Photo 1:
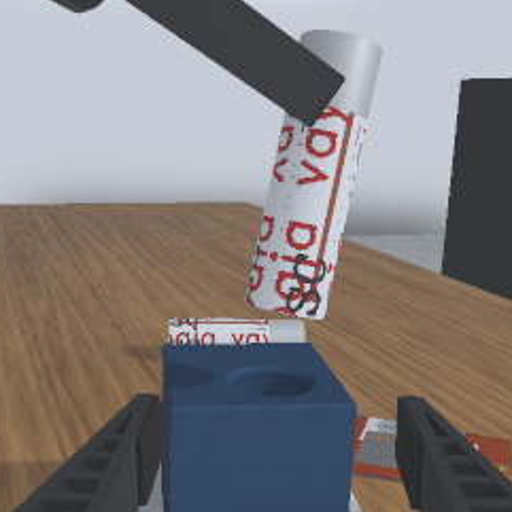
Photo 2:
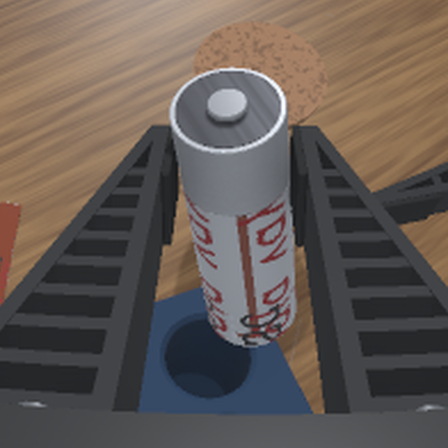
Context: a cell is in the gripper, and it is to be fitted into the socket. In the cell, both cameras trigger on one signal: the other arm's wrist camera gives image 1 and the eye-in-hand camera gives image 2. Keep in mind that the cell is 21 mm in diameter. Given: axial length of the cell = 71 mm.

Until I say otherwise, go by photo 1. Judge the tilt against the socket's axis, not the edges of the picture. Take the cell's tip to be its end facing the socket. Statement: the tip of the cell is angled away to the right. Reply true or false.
false
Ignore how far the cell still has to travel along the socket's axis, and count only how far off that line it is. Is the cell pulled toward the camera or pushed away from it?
pulled
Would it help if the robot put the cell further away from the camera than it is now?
Yes
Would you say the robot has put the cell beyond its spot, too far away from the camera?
No
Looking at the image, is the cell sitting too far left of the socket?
No
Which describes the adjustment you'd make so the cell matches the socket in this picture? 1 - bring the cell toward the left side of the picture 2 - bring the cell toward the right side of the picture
1
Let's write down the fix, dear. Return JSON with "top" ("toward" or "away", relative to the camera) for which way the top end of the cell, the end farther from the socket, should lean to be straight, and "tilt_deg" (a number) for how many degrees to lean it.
{"top": "toward", "tilt_deg": 10}
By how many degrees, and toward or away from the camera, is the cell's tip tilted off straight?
10 degrees, toward the camera.
